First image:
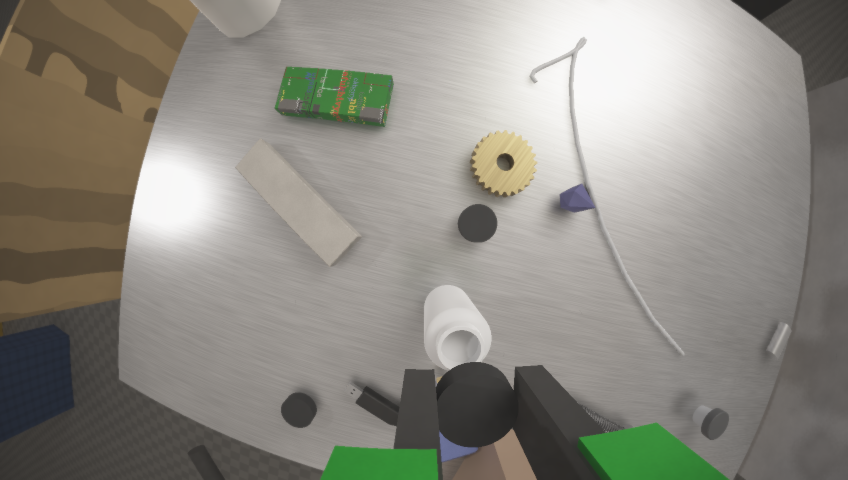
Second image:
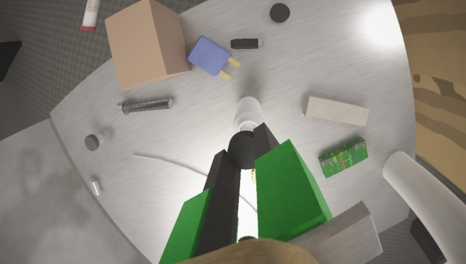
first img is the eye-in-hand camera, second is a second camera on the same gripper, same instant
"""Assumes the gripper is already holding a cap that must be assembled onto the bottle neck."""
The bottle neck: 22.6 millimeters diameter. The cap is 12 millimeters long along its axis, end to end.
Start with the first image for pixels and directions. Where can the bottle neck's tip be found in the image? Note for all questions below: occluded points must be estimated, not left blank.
[461, 349]

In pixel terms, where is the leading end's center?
[472, 397]

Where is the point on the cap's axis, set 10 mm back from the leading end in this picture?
[476, 410]

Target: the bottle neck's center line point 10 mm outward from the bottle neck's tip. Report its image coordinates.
[463, 356]

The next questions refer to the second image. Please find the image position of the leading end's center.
[246, 146]

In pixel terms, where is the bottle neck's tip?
[248, 131]

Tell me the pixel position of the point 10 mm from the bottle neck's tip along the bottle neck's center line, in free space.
[248, 135]

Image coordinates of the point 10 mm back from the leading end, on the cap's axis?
[245, 152]

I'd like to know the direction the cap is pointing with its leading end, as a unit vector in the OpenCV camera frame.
[0.08, -0.33, 0.94]

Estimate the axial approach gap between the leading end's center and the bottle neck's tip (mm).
44.3 mm

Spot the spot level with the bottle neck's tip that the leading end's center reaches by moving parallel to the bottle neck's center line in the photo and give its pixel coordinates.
[246, 128]

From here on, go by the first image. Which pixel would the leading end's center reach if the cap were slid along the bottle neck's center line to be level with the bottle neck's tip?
[460, 357]

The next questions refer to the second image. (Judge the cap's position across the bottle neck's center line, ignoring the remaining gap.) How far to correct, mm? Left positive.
-2.1 mm

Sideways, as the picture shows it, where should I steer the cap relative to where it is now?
Further right

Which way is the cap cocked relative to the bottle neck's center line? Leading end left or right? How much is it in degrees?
0 deg

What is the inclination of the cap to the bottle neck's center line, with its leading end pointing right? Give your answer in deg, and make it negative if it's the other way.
0

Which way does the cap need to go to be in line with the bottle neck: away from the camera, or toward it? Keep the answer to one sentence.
It needs to go away from the camera.

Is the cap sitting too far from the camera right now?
No

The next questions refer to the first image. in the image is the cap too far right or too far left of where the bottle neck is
too far left
